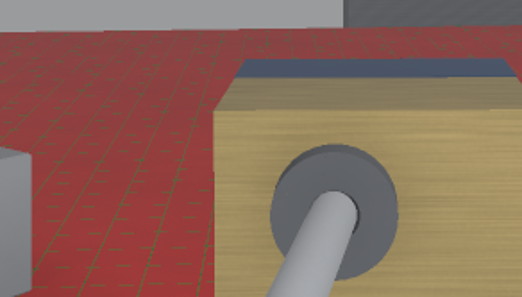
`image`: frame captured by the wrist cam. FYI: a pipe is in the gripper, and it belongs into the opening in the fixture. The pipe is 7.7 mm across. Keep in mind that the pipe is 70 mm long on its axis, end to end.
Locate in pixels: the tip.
[333, 214]
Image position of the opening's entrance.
[334, 216]
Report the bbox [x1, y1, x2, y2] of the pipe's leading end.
[310, 191, 356, 237]
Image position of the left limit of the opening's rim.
[308, 214]
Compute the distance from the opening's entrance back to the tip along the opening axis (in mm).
2.4 mm
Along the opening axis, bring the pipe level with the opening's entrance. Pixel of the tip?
[334, 210]
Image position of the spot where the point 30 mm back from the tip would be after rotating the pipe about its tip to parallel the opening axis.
[328, 276]
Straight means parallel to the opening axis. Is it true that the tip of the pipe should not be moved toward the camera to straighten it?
Yes
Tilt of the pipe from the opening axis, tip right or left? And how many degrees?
right, 6°
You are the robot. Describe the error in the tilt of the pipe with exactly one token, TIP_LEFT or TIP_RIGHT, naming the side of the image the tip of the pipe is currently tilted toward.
TIP_RIGHT
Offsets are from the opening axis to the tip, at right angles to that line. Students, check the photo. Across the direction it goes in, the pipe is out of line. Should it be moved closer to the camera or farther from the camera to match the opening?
Farther
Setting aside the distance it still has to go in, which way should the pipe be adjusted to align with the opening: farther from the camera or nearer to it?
Farther
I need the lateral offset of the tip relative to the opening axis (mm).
1.0 mm
